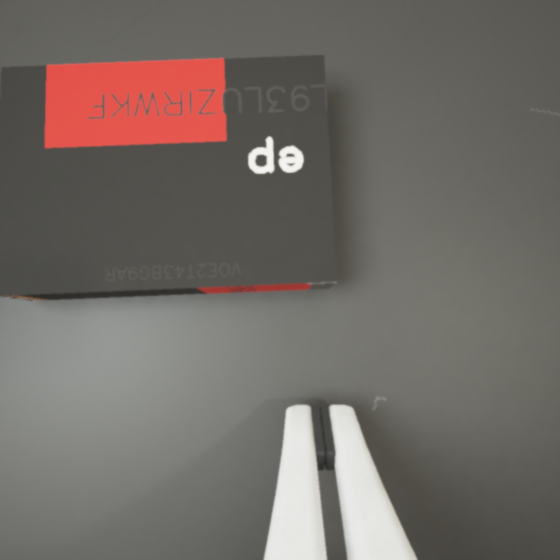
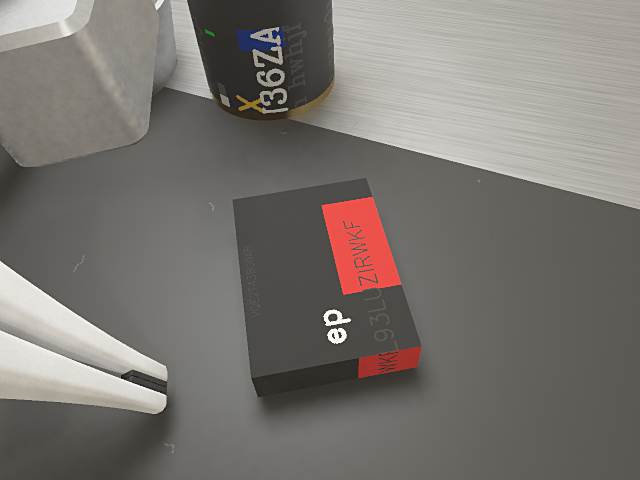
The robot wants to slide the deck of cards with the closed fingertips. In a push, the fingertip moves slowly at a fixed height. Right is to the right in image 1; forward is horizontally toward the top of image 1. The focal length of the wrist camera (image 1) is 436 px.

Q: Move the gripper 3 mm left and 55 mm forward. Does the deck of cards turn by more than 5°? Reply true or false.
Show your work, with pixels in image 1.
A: The push goes from (319, 412) to (307, 203).
In image 1, it goes mostly up.
The center of mass is at (172, 182).
The push's line passes right of the center of mass.
Pushing up, right of the center of mass, turns it counterclockwise.
Answer: true
